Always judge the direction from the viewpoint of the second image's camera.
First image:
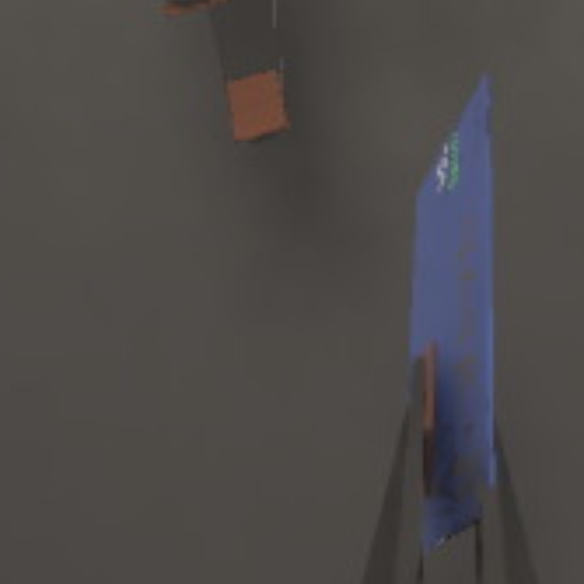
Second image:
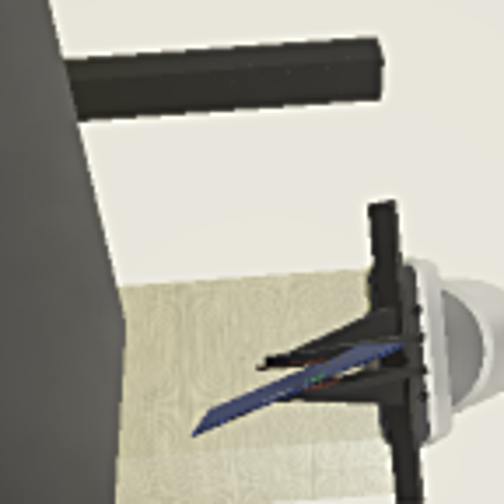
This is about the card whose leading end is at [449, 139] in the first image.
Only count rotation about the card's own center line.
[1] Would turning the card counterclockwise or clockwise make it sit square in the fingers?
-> clockwise
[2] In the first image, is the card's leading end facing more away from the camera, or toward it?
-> away
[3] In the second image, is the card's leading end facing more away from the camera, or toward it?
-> toward
